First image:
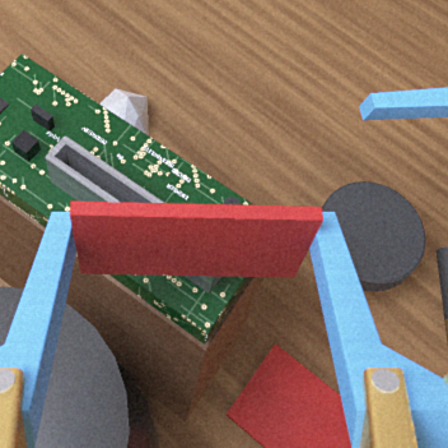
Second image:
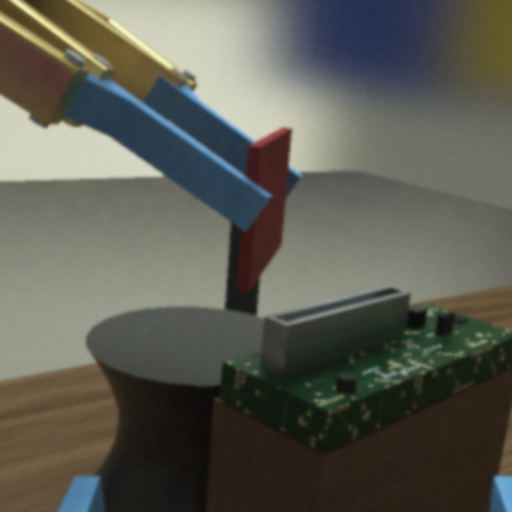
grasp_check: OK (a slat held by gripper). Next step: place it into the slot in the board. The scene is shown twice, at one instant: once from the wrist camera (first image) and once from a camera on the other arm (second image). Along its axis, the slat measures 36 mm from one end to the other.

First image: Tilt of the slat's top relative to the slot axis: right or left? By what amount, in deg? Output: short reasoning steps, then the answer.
Leading end at (188, 269)
30 mm back along its center line: (195, 222)
If it were straight, that would be at (195, 222)
The difference has a component of 0.0 px right
At about 4.6 px/mm, that's 0.0 / 4.6 = 0.0 mm
Its top leans asin(0.0 / 30) = 0° that way
So: 0°

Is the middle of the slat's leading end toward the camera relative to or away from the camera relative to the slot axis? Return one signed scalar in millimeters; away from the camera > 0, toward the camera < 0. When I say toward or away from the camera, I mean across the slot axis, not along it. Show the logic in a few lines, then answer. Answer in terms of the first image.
The first image: leading end at (188, 269), slot at (135, 201)
The second image: leading end at (261, 266), slot at (343, 303)
Let g be the gap along the axis, d the offset away from the first image's camera, and s the offset to the right in the first image
s ≈ 15.0 mm
In the first image it looks -17.1 mm out along the axis: 0.41 g + 0.91 d - 0.08 s = -17.1
In the second image it looks 7.7 mm out along the axis: 0.96 g - 0.02 d - 0.3 s = 7.7
Solving: g = 12.2 mm, d = -23.0 mm
So: -23.0

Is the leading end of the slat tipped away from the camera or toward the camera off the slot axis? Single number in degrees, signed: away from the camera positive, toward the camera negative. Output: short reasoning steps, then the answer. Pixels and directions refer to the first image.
If it were straight, the slat would be seen about 20° from end-on
It's seen about 20° from end-on
Its top leans 20 - 20 = 0°
So: 0

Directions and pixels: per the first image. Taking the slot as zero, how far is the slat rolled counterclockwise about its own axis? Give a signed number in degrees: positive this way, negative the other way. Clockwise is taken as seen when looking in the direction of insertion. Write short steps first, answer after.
Across its leading end, its midline runs from (81, 267) to (294, 271)
Matched to the slot, that would run from (104, 211) to (279, 333)
So it's rolled about 35° counterclockwise
So: 35

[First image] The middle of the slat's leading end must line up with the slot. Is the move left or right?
left
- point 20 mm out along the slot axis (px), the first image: (135, 169)
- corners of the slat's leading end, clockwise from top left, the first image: (82, 261), (293, 265), (294, 277), (81, 274)
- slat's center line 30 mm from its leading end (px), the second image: (270, 159)
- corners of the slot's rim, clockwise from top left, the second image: (273, 316), (390, 287), (403, 291), (286, 322)
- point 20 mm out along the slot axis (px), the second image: (351, 238)
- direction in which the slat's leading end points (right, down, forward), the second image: [-0.09, 0.94, 0.31]
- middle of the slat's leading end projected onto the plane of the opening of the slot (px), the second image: (258, 306)
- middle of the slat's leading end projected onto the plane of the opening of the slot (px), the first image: (186, 285)
